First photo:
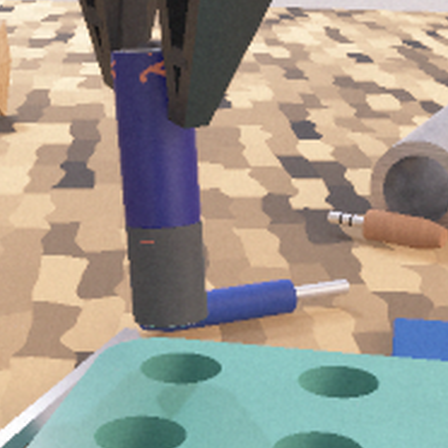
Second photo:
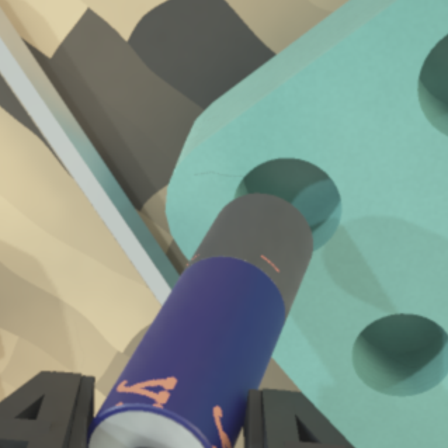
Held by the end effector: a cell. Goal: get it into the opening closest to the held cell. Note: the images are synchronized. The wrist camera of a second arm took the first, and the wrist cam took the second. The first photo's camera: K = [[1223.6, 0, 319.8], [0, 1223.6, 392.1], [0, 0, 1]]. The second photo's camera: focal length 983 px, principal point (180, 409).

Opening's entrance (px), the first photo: (181, 367)
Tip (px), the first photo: (170, 318)
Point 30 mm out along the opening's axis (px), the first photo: (180, 217)
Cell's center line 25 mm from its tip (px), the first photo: (161, 188)
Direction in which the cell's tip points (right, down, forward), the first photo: [0.04, 0.95, 0.30]
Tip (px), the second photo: (262, 240)
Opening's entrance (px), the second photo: (286, 209)
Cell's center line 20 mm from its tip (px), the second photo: (226, 313)
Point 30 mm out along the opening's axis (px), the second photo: (268, 319)
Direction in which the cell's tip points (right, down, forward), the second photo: [0.29, -0.58, 0.77]
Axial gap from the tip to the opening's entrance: 9.4 mm
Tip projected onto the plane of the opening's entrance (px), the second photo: (268, 210)
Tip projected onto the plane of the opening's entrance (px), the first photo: (171, 364)
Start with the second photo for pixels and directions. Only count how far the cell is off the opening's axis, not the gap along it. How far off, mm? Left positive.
2.6 mm
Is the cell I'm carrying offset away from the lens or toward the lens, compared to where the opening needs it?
It's offset away from the lens.
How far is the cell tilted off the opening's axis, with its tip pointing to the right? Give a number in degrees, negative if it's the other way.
8
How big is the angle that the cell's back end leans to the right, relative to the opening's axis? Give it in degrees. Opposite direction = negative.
-8
